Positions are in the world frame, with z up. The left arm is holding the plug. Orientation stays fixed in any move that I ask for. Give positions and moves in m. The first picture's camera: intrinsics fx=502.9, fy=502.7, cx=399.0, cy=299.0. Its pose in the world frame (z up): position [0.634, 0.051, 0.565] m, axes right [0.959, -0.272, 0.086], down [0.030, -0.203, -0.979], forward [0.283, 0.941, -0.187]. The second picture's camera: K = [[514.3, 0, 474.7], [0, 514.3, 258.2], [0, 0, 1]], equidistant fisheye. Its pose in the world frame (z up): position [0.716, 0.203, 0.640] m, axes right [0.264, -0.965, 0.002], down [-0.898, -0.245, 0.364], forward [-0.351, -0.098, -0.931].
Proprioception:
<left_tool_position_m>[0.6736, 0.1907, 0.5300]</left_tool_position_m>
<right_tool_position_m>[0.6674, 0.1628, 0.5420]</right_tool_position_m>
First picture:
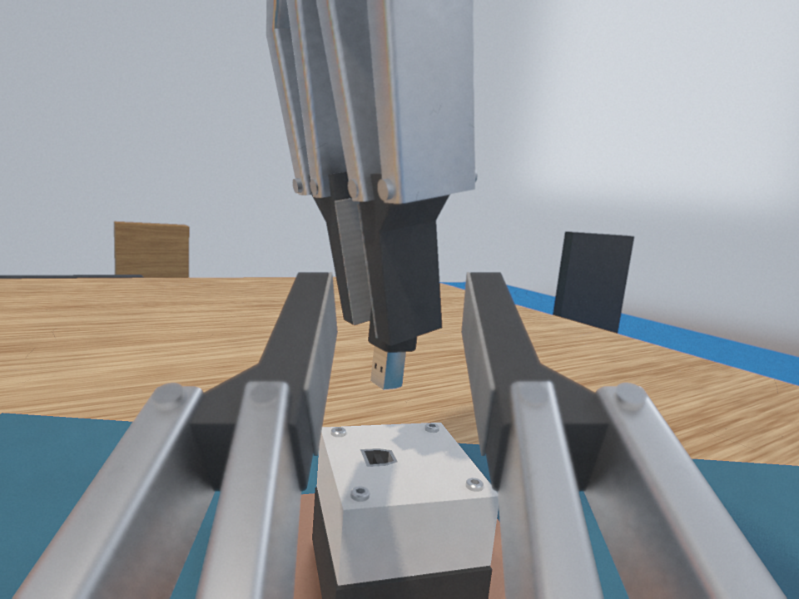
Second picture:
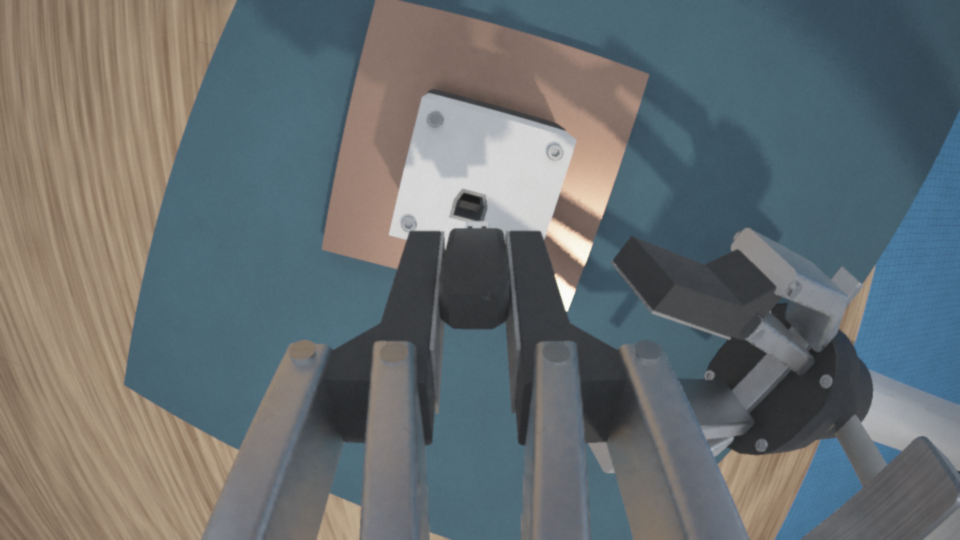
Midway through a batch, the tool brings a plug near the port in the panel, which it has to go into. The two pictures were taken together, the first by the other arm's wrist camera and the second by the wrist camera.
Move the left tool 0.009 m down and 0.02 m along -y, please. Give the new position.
[0.6736, 0.1707, 0.5210]
